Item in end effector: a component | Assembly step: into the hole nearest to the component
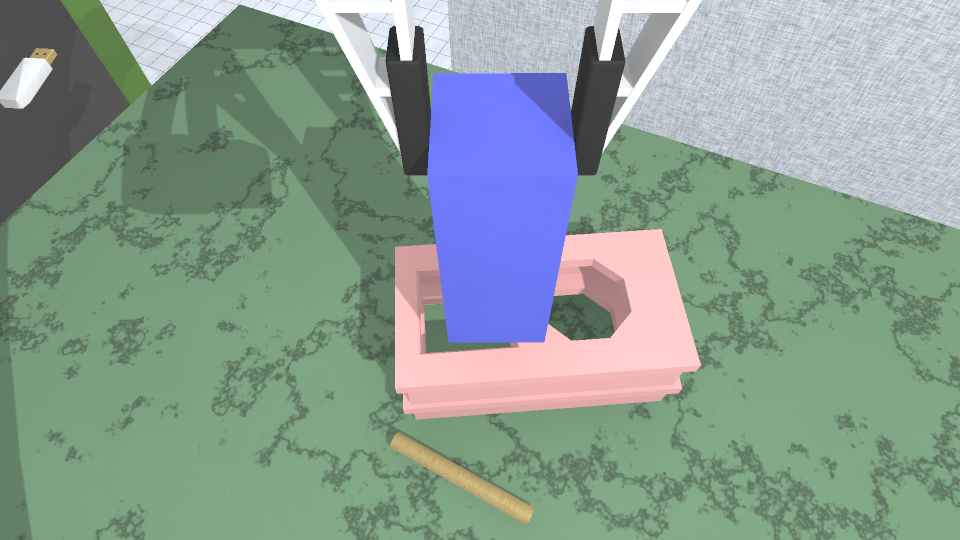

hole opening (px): (465, 306)
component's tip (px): (495, 300)
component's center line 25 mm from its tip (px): (496, 265)
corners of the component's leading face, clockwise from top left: (450, 261), (539, 261), (544, 342), (448, 342)
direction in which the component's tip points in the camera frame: [0.01, 0.53, 0.85]
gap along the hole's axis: 17.0 mm
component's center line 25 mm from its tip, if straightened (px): (496, 265)
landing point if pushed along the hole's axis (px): (495, 320)

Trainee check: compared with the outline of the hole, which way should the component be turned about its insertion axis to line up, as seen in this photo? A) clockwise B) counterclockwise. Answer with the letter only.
B

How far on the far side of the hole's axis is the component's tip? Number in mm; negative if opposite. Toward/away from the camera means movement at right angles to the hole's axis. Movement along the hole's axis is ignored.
-6.6

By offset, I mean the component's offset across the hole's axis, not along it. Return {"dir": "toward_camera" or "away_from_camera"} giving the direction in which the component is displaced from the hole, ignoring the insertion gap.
{"dir": "toward_camera"}
